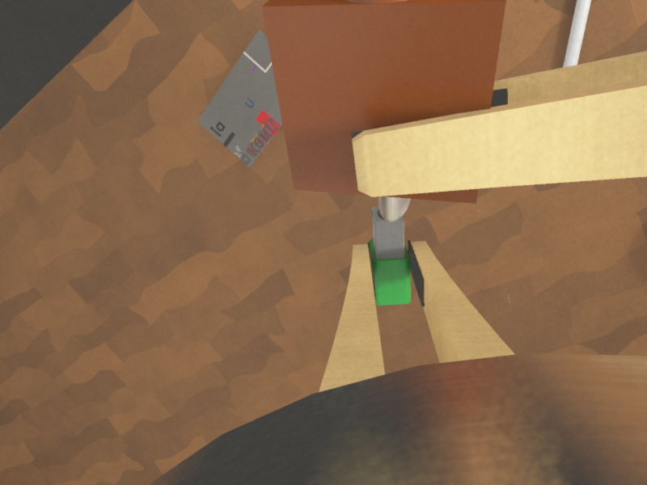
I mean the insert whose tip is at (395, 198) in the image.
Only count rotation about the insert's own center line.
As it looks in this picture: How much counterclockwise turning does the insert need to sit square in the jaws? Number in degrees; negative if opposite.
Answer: 14
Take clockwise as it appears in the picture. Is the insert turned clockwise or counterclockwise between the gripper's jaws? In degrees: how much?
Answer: Clockwise, 14 degrees
